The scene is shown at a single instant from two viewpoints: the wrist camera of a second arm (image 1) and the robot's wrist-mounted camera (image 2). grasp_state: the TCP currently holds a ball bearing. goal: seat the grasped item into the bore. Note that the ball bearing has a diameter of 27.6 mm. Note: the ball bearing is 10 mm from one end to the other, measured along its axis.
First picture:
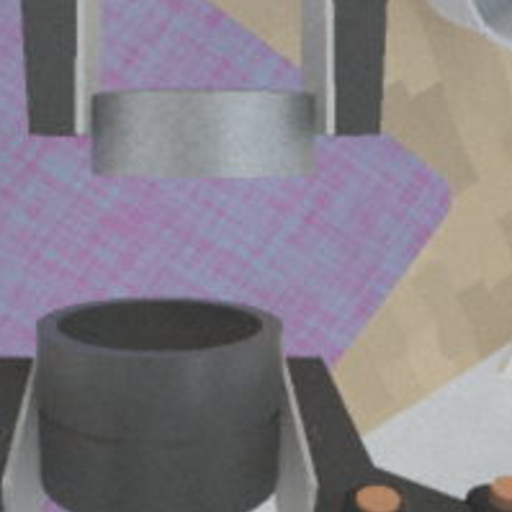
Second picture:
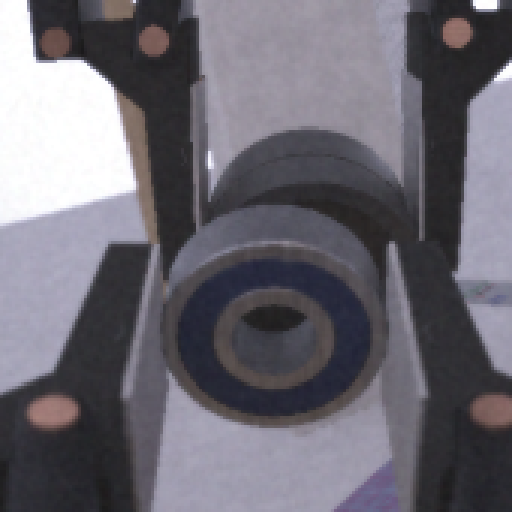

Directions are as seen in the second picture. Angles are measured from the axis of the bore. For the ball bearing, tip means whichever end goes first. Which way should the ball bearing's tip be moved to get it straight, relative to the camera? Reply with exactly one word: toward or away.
away
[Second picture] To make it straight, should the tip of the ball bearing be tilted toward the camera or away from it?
The tip should be tilted 2.9° away from the camera.
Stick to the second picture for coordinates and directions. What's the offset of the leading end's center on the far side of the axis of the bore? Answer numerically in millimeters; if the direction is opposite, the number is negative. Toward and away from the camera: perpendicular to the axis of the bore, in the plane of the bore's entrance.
-9.6
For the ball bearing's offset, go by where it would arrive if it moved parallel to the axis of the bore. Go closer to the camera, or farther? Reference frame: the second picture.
Farther.
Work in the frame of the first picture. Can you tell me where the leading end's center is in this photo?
x=203, y=173
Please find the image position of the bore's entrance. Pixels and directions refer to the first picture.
x=159, y=323
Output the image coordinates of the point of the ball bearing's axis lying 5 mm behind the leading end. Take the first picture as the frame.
x=203, y=132
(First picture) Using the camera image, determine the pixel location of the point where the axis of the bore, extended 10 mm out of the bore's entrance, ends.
x=159, y=251
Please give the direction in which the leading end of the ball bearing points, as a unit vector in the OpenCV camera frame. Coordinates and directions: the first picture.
[0.00, 1.00, -0.01]
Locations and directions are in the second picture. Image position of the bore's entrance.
x=312, y=284
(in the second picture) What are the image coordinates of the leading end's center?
x=274, y=299
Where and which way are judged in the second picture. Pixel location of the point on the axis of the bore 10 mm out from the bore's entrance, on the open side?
x=314, y=317
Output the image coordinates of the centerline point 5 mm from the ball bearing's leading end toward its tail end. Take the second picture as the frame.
x=274, y=320
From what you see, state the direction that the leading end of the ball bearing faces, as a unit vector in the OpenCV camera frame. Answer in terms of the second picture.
[-0.01, -0.25, 0.97]
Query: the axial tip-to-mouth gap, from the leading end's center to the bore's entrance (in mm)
21.5
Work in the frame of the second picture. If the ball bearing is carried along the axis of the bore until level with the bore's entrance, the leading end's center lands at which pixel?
x=274, y=228
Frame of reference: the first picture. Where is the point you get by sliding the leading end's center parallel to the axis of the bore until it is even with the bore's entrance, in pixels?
x=202, y=341
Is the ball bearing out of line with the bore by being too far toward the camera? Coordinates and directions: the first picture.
Yes
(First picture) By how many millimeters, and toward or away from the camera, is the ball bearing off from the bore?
9.4 mm toward the camera.
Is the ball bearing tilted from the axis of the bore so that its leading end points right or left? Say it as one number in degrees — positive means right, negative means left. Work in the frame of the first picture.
0.0
